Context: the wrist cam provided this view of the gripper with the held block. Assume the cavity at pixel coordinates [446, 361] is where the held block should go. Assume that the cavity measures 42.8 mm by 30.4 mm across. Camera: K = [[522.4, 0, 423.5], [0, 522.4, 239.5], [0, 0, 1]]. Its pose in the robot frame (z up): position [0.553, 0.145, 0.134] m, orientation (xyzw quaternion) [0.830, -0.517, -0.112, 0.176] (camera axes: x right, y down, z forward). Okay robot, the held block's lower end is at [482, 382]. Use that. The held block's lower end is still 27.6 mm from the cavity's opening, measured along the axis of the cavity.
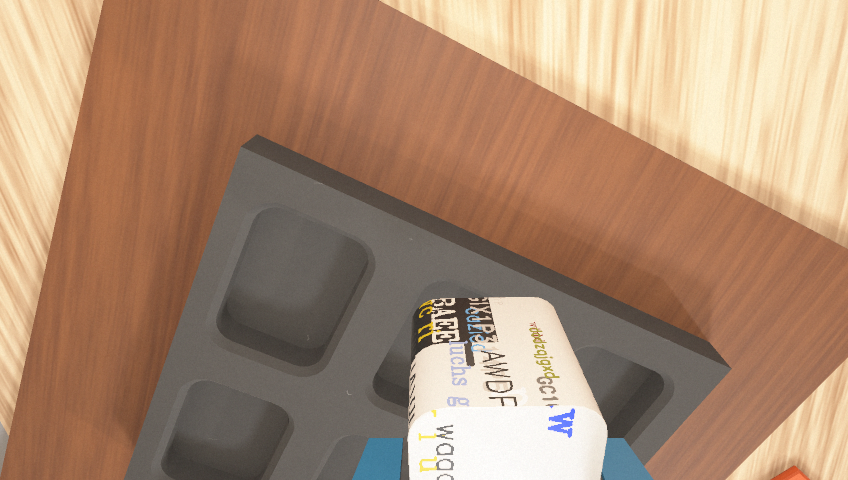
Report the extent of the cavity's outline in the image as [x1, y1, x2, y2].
[364, 277, 534, 433]

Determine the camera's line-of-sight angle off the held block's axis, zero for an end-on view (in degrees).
39

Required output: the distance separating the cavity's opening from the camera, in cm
14.7 cm

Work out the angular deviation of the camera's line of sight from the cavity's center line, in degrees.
37

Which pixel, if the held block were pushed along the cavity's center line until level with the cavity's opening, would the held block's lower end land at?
[472, 313]

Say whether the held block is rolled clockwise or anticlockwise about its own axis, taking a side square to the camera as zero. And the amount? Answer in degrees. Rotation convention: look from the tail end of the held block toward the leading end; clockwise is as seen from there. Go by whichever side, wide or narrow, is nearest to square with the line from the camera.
9 deg clockwise

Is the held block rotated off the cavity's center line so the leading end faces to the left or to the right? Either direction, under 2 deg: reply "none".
none

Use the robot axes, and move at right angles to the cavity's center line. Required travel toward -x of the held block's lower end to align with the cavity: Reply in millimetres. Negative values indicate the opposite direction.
16.6

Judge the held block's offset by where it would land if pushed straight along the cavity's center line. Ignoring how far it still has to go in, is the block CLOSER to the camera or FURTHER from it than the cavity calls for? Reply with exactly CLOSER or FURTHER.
CLOSER

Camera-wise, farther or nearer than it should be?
Nearer

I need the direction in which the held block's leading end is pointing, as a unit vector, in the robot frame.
[-0.01, 0.00, -1.00]

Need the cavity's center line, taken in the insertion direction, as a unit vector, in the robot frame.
[0.00, 0.00, -1.00]

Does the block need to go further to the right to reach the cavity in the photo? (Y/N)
N

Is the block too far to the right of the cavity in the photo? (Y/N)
Y

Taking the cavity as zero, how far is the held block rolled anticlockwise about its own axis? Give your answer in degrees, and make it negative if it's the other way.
27

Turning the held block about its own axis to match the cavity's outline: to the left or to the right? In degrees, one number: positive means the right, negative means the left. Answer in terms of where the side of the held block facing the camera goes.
27

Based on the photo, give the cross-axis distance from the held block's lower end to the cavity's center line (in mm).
16.6
